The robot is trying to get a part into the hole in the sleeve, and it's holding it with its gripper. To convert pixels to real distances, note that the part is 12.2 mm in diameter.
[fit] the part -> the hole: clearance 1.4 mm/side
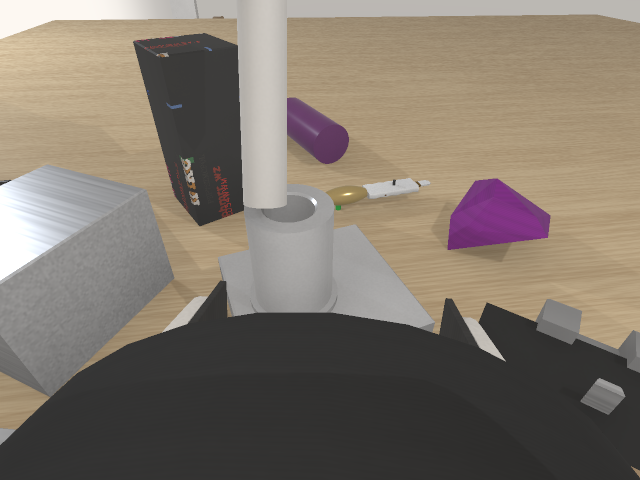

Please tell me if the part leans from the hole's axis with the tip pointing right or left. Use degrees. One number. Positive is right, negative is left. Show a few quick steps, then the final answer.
Tip at (265, 203)
30 mm back along its center line: (263, 90)
If it were straight, that would be at (254, 95)
The difference has a component of 8.2 px right
At about 4.08 px/mm, that's 8.2 / 4.08 = 2.0 mm
Its tail end leans asin(2.0 / 30) = 4° that way, so its tip points left
Final answer: -4
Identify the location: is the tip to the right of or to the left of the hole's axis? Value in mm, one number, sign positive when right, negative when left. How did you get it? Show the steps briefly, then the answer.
Tip at (265, 203), hole at (289, 206)
Gap along the axis ≈ 2.3 mm
Pushed straight in, it lands at (266, 210)
Its miss has a component of 23.7 px left
Scale that way ≈ 3.48 px/mm
Offset = 23.7 / 3.48 = 6.8 mm
Final answer: -6.8
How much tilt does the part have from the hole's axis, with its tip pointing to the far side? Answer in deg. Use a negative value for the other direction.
-20
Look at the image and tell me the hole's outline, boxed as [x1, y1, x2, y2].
[263, 193, 315, 221]
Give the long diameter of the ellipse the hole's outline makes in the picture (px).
51 px
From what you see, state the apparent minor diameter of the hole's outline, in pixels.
28 px
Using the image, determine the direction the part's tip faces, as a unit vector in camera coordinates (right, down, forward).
[-0.03, 0.96, 0.29]
